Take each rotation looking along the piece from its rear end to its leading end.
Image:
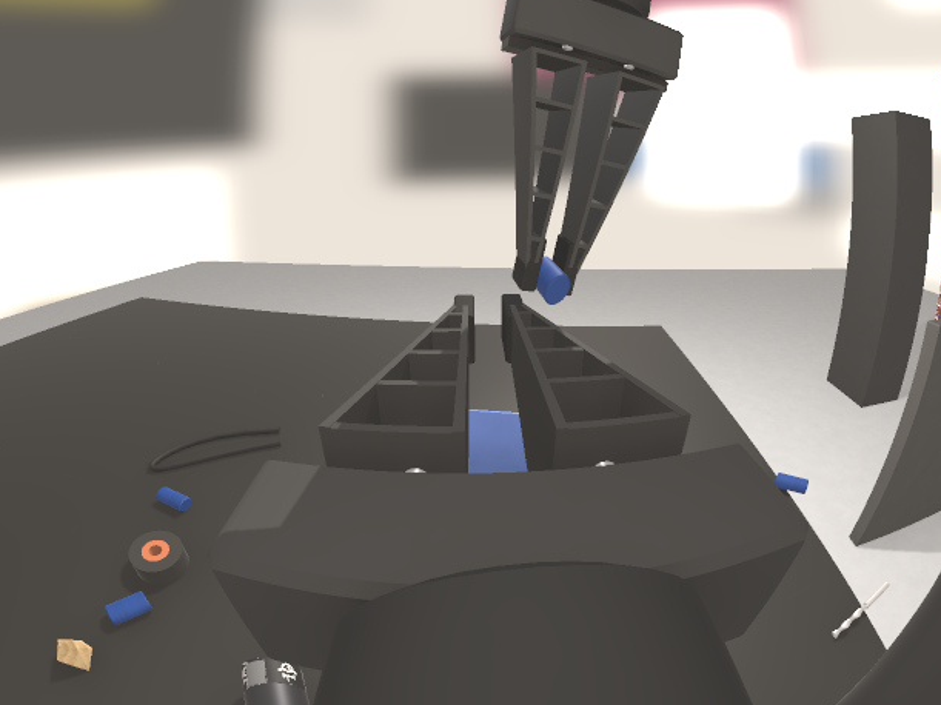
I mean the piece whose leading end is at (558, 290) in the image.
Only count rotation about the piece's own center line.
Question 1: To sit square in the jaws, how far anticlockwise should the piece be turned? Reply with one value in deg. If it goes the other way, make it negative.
-19
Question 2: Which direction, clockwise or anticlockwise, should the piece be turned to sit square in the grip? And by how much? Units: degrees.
clockwise, 19°
